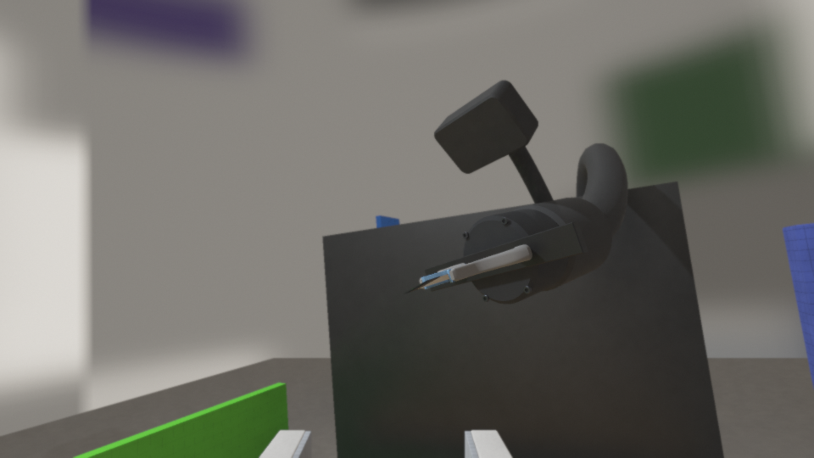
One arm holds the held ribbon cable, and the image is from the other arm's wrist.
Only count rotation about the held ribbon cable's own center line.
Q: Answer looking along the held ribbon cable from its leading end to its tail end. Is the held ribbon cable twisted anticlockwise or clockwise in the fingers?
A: anticlockwise
